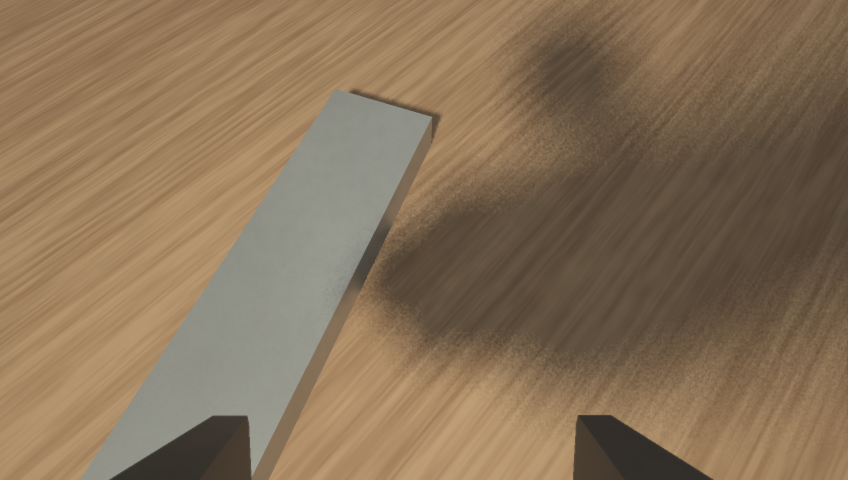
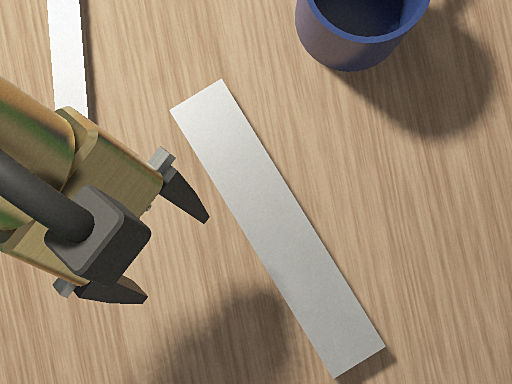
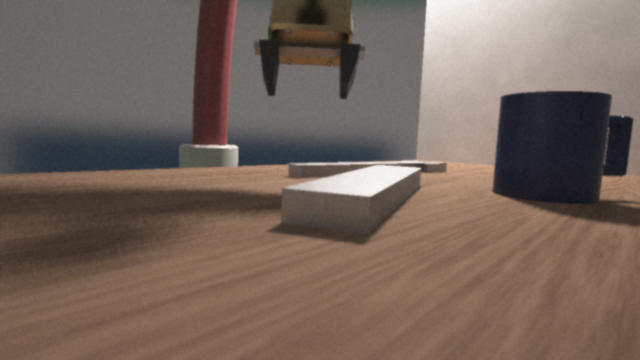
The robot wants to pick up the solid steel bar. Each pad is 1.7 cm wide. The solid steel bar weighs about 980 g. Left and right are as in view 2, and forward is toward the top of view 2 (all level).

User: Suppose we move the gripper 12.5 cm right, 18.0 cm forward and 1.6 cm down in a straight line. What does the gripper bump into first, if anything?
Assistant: The mug
